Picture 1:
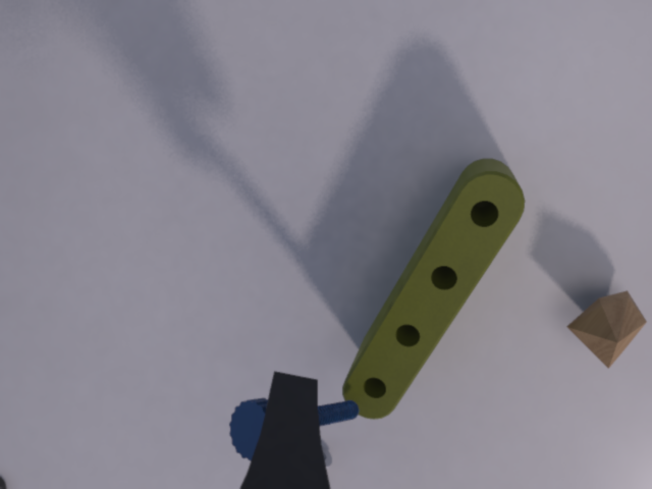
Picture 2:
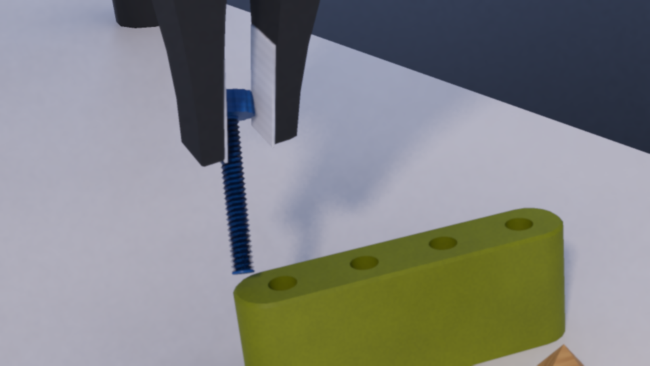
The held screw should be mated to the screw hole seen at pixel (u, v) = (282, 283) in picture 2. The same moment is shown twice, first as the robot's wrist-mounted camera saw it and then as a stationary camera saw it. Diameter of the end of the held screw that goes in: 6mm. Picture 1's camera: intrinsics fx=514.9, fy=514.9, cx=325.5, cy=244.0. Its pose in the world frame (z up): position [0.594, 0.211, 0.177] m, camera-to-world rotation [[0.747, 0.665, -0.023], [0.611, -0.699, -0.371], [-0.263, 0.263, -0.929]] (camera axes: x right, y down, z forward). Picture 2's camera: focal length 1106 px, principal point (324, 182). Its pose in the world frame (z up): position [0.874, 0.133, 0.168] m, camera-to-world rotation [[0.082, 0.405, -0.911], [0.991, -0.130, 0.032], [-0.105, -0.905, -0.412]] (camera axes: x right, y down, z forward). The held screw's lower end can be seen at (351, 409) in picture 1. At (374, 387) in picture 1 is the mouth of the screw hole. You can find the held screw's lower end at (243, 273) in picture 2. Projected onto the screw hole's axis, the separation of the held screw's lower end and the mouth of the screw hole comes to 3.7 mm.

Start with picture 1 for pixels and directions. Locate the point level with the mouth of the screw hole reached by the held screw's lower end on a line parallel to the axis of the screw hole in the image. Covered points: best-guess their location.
(354, 403)
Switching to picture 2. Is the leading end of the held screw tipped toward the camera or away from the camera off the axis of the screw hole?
toward
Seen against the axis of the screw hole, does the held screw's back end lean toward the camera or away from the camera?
away
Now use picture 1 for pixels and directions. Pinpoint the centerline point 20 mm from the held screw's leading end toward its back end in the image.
(312, 417)
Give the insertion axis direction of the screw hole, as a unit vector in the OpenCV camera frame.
[0.26, -0.26, 0.93]
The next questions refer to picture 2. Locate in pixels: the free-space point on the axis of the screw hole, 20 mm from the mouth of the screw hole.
(272, 211)
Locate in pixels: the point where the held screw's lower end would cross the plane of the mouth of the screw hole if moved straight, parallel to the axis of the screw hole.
(245, 286)
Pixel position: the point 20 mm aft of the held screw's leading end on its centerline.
(235, 193)
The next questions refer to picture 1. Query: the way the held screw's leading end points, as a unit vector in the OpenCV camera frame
[0.60, 0.14, 0.78]
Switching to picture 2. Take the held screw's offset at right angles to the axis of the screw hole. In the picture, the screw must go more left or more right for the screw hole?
More right
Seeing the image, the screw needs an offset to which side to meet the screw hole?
The right
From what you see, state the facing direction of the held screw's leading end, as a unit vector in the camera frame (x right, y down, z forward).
[0.11, 0.98, -0.13]
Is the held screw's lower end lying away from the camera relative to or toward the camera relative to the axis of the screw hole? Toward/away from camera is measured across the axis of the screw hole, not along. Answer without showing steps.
away
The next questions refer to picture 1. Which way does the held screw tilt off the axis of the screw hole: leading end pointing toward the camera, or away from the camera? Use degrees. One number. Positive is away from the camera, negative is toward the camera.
15
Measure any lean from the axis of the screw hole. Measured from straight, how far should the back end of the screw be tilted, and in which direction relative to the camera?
15°, away from the camera
